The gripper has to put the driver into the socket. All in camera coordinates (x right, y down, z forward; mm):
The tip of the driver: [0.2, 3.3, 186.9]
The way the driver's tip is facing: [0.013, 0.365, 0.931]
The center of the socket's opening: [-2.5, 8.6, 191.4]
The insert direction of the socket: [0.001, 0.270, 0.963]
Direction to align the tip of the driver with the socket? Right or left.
left
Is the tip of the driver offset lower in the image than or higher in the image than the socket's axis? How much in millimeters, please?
3.9 mm higher
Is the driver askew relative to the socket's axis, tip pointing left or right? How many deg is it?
1 degree right
